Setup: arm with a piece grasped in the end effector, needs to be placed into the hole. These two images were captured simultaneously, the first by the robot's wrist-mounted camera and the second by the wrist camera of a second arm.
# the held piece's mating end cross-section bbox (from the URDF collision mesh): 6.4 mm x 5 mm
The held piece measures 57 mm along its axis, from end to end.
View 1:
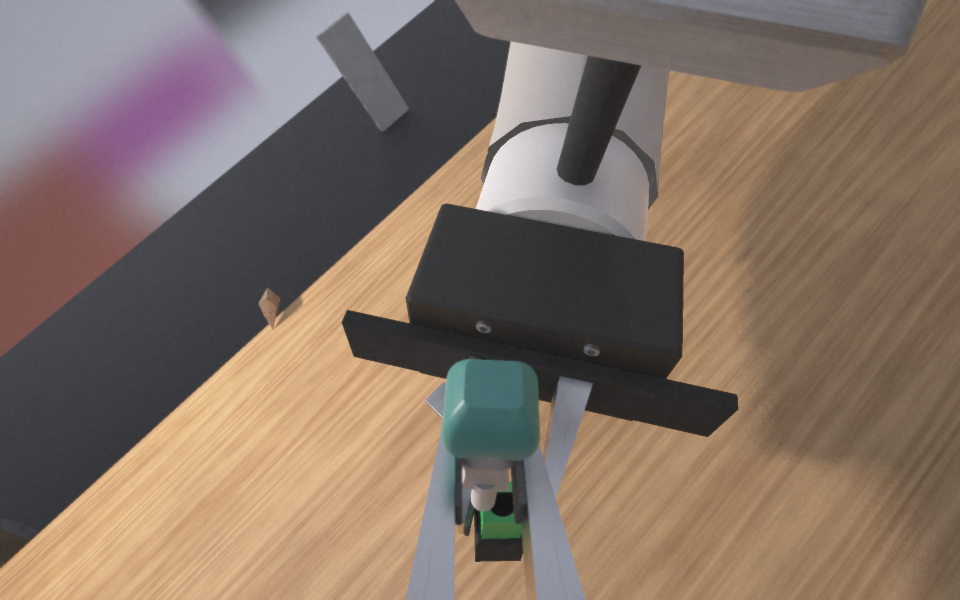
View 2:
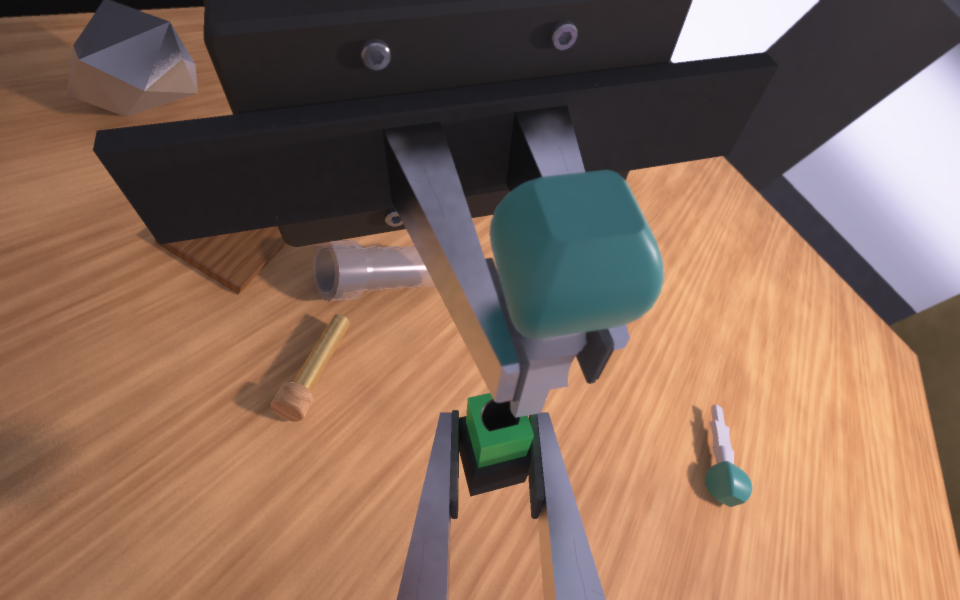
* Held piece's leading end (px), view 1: x=483, y=499
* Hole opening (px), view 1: x=502, y=501
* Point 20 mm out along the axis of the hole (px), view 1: x=507, y=470
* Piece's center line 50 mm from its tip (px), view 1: x=491, y=403
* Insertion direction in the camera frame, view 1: [-0.03, 0.65, 0.76]
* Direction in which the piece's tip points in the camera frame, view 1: [-0.03, 0.65, 0.76]
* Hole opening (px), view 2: x=500, y=416
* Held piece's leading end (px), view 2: x=525, y=407
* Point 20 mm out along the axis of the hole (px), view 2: x=510, y=371
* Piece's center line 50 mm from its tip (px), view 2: x=575, y=245
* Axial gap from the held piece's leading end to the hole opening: 0.18 cm
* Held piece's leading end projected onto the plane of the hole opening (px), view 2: x=524, y=410
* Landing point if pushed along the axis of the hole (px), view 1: x=482, y=501

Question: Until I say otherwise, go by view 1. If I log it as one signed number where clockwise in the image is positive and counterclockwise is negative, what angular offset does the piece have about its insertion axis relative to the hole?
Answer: 4°

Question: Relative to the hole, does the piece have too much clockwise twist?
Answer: Yes.

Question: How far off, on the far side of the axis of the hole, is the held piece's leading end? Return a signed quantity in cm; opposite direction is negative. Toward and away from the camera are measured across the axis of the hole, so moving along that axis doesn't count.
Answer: -0.08

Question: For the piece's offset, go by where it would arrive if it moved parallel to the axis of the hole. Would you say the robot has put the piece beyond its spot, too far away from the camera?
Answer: No
